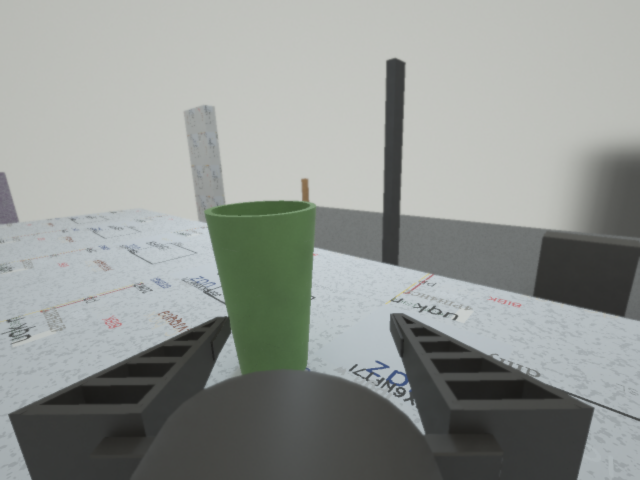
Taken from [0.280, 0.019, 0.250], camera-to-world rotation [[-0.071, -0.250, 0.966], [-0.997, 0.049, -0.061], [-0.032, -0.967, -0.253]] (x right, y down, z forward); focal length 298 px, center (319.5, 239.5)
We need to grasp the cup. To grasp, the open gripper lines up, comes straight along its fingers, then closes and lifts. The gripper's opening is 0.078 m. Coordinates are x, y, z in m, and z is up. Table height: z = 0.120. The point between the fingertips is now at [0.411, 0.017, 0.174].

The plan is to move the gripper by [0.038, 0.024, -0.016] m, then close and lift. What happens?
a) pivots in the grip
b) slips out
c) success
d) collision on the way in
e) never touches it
c

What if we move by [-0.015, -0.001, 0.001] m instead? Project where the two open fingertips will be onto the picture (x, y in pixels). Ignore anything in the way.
[224, 339] and [401, 336]

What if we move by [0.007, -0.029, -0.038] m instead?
[293, 376] and [435, 374]

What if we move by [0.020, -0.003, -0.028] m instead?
[248, 349] and [382, 347]

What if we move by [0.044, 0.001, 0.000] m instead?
[244, 288] and [367, 285]

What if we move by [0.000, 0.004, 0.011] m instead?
[218, 304] and [381, 301]

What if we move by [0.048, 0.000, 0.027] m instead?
[242, 246] and [367, 243]

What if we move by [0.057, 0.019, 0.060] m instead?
[208, 192] and [334, 189]
